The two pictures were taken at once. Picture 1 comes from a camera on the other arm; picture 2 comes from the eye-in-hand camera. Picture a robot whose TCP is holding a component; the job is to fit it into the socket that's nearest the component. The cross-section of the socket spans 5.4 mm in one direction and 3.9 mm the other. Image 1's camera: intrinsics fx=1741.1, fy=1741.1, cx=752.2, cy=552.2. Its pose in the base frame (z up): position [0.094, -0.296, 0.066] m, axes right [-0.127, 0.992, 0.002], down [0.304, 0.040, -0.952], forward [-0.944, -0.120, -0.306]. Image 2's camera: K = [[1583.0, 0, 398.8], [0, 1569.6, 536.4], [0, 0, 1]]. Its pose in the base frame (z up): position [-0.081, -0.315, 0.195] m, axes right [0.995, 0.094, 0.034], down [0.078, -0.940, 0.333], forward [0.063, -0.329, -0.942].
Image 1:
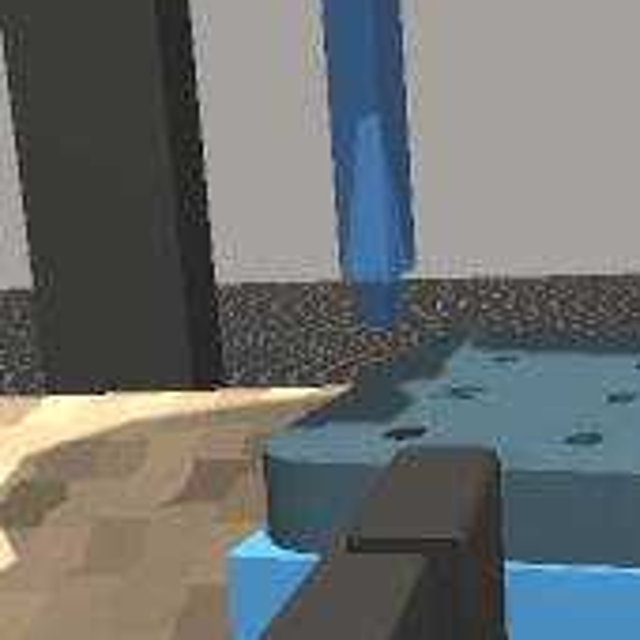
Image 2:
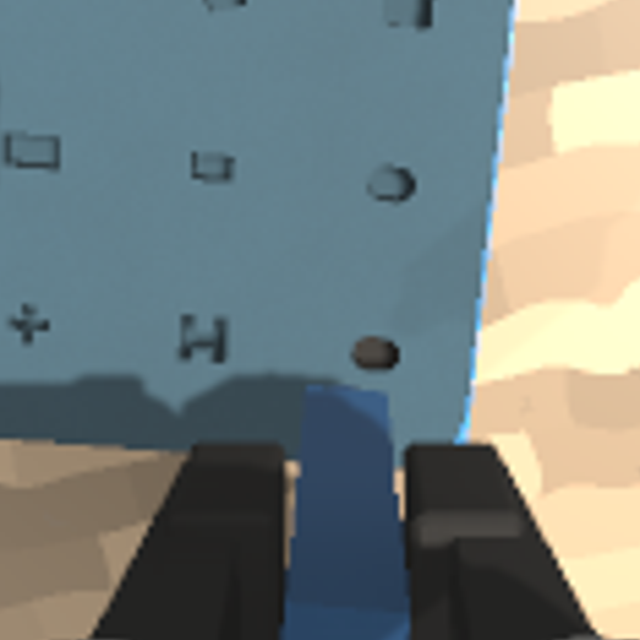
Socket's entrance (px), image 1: (404, 433)
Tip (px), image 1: (382, 322)
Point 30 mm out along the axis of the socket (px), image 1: (386, 134)
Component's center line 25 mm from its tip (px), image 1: (366, 71)
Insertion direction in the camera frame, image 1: [0.00, 0.95, 0.31]
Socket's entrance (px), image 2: (375, 354)
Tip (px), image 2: (343, 400)
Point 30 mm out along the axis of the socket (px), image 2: (381, 425)
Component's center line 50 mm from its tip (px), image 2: (344, 564)
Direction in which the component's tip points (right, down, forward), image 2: [-0.03, -0.33, 0.94]
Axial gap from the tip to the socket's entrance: 10.8 mm
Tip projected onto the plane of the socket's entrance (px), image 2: (343, 376)
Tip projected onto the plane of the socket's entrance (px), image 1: (388, 424)

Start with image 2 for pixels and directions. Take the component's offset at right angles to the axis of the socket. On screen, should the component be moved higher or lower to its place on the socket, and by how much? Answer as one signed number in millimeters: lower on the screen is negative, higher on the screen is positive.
+2.5 mm

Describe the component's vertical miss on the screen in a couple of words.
Too far down

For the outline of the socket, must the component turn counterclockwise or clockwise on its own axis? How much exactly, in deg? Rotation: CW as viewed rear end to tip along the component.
Can't tell exactly from this view: somewhere between 23 degrees clockwise and 8 degrees counterclockwise. I'd look again from closer, or from another side.

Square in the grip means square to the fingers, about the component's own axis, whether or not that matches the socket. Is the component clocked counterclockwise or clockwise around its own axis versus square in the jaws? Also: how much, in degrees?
Can't tell exactly from this view: somewhere between 28 degrees clockwise and 2 degrees counterclockwise. A closer look or another angle would help.

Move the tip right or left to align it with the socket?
Right
